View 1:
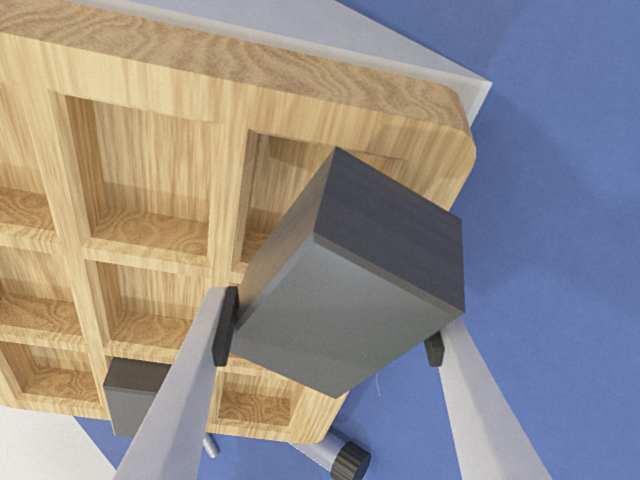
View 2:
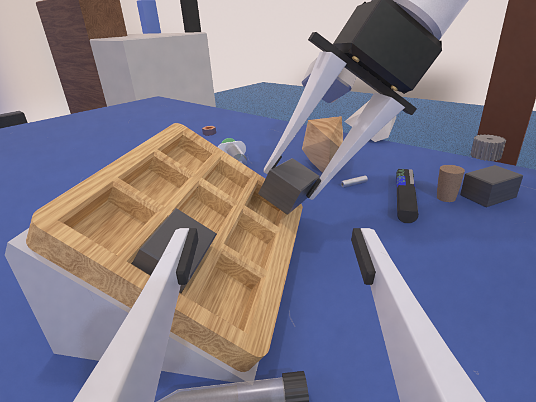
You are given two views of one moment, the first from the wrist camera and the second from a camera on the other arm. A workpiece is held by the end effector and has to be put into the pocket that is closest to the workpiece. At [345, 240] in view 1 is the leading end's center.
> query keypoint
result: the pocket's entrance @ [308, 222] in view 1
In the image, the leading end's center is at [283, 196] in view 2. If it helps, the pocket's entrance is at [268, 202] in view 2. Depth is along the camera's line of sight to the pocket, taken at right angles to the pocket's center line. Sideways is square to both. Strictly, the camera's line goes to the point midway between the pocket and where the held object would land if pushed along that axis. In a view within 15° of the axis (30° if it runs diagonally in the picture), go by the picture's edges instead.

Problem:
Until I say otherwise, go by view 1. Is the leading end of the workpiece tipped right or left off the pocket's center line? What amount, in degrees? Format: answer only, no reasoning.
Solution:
8 deg right

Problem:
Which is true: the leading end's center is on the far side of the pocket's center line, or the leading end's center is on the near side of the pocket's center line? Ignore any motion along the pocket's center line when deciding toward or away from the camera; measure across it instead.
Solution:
near side

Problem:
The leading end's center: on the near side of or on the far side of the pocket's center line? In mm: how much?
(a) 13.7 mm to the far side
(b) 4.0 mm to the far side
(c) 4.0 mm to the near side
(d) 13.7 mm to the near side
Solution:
c

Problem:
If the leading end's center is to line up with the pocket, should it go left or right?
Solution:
left

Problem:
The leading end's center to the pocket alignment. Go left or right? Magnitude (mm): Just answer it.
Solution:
8.3 mm left

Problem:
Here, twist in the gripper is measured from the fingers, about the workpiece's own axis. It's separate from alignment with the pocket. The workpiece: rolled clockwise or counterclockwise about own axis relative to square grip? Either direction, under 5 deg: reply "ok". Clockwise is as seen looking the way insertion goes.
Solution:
clockwise

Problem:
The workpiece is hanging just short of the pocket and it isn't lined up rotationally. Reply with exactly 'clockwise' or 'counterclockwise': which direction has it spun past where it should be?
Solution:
clockwise

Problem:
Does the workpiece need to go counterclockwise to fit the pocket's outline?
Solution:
Yes

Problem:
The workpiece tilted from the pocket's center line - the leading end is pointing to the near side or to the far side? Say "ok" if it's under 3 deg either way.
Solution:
ok
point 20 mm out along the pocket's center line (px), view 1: [303, 291]
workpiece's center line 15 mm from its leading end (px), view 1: [334, 295]
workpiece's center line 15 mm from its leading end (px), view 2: [291, 182]
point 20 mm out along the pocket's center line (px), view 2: [282, 184]
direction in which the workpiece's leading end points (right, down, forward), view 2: [-0.40, 0.77, 0.50]
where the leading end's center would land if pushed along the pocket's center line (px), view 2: [277, 204]
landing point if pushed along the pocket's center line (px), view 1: [345, 211]
